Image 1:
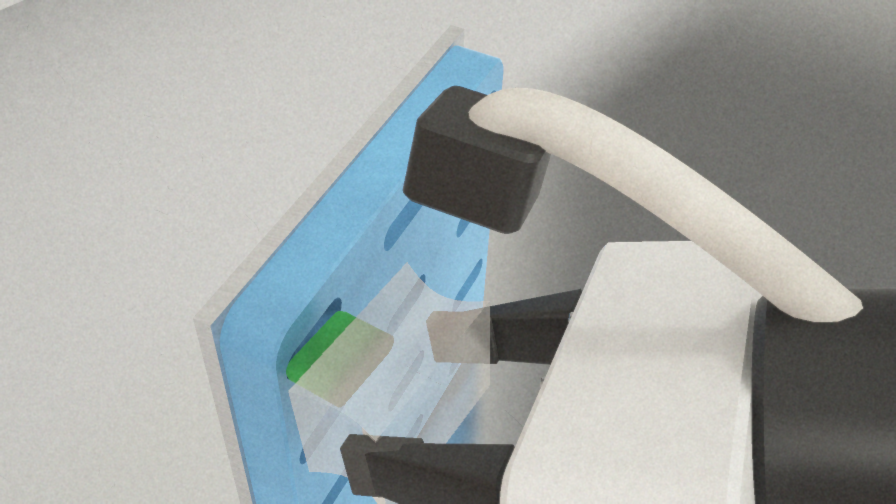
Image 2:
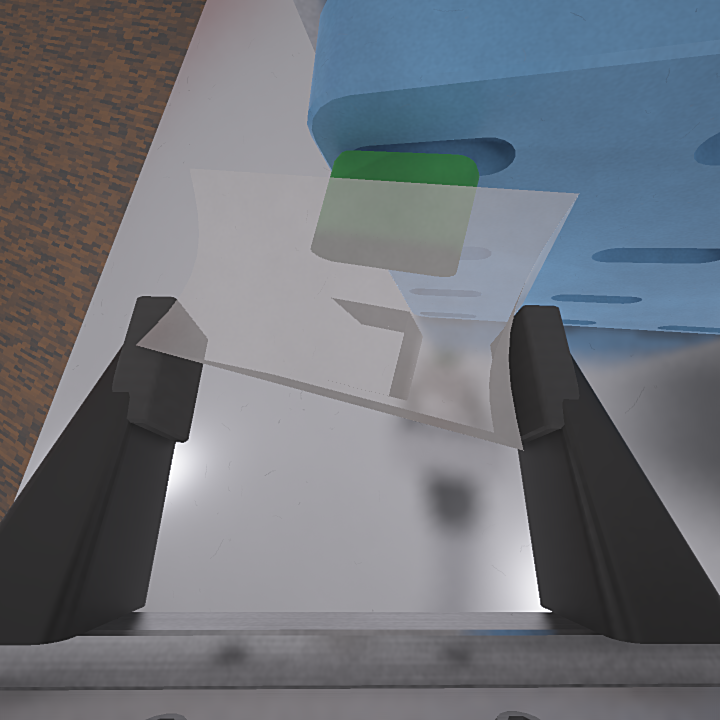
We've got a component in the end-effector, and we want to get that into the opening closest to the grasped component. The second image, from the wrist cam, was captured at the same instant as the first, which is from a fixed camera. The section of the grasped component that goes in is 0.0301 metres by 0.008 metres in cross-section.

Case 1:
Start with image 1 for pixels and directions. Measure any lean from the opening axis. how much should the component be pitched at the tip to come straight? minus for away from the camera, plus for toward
+7°

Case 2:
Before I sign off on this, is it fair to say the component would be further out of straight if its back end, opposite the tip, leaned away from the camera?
No

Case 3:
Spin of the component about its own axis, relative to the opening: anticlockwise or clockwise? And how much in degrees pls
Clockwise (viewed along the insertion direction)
2 degrees anticlockwise

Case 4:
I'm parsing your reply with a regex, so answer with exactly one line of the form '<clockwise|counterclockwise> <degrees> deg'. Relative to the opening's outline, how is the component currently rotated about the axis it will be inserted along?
counterclockwise 2 deg

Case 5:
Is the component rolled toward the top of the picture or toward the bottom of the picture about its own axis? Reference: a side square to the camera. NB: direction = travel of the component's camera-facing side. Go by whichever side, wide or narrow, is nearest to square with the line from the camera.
up

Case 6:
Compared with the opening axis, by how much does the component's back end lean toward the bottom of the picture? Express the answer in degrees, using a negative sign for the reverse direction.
5

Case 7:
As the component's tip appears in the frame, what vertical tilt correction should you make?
Tip tilted down

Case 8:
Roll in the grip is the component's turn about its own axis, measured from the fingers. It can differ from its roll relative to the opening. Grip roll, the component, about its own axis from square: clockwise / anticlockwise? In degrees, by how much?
18 degrees anticlockwise

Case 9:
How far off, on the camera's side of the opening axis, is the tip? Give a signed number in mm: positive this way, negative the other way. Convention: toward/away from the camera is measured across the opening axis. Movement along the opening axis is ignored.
4.8
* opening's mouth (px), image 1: (315,337)
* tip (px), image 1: (314,343)
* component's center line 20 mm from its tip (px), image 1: (364,370)
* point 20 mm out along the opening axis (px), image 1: (368,360)
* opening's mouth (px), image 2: (426,161)
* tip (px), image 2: (404,165)
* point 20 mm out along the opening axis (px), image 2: (416,255)
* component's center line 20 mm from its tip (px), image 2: (380,259)
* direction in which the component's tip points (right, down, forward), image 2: [0.25, -0.97, 0.07]
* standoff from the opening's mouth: 2.6 mm
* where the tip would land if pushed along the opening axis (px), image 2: (405,152)
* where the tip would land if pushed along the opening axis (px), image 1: (307,340)

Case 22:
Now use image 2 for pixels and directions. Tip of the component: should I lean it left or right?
Left.

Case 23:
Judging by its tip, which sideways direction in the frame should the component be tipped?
Left
